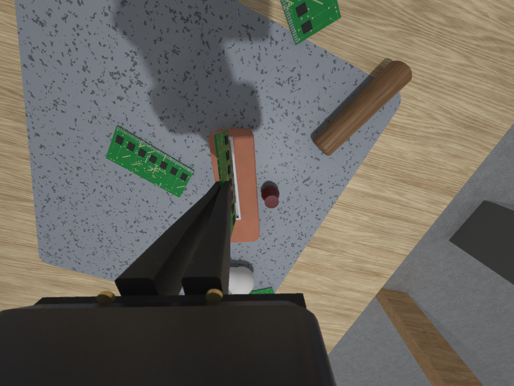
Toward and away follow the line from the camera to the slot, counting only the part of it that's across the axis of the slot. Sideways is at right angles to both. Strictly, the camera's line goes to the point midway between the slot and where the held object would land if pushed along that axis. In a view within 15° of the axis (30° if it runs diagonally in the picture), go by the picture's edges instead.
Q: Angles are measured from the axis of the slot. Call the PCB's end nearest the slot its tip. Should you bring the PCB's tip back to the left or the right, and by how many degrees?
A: The left, 3°
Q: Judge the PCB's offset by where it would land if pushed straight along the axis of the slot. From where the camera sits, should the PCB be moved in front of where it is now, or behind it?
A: behind
